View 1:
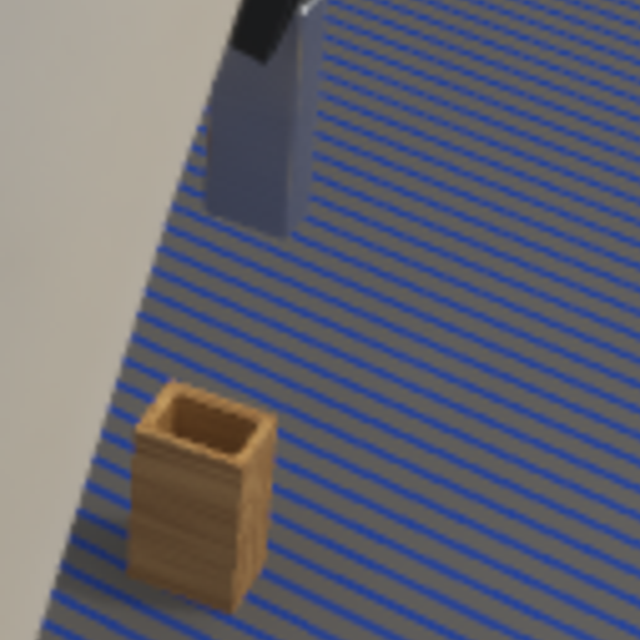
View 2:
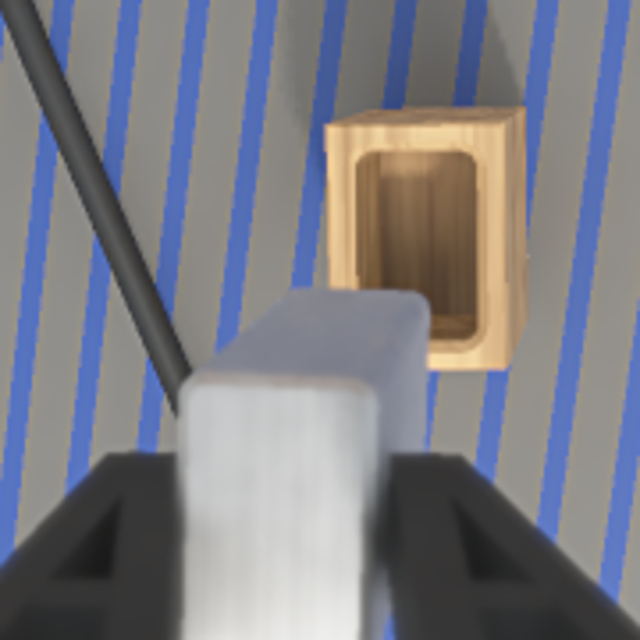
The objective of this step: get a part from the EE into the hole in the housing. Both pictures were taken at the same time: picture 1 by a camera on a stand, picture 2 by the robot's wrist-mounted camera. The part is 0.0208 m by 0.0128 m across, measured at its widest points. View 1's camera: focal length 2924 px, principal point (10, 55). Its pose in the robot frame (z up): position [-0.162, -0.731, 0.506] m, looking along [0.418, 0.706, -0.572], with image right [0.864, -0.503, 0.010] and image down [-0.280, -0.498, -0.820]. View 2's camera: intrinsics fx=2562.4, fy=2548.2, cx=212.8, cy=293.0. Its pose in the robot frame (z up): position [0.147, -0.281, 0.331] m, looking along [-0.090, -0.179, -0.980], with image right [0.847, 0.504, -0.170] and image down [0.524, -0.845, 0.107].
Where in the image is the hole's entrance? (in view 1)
(206, 421)

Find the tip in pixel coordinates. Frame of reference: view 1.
(255, 213)

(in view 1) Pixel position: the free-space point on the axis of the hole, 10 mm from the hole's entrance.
(208, 389)

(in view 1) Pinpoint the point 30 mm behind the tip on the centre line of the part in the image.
(264, 99)

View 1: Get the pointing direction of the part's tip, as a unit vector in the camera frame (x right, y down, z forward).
[-0.02, 0.84, 0.55]

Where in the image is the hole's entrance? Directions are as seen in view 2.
(415, 247)

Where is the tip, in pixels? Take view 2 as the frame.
(353, 406)

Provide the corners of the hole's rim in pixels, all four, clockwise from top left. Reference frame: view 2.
(353, 151), (476, 150), (478, 343), (356, 343)

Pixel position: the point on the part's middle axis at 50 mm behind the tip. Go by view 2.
(288, 510)

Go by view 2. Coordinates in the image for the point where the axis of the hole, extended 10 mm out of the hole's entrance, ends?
(407, 255)

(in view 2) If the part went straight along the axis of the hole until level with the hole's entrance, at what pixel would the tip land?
(419, 320)

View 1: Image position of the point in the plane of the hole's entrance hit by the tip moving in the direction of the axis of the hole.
(239, 432)

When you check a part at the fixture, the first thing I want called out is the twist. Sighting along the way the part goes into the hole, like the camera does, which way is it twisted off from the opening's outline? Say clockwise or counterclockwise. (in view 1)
clockwise

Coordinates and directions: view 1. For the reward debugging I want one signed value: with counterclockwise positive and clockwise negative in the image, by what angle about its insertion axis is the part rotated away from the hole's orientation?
-3°

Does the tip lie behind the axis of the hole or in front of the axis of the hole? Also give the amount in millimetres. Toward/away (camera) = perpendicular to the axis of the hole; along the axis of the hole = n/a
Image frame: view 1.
in front, 2.7 mm

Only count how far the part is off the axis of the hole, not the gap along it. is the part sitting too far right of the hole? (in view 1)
yes

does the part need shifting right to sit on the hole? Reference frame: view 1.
no

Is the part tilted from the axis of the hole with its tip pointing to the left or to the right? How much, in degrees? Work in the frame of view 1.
0 degrees

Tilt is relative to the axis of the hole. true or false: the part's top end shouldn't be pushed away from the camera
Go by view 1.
true

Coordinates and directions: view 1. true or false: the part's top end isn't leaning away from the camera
false
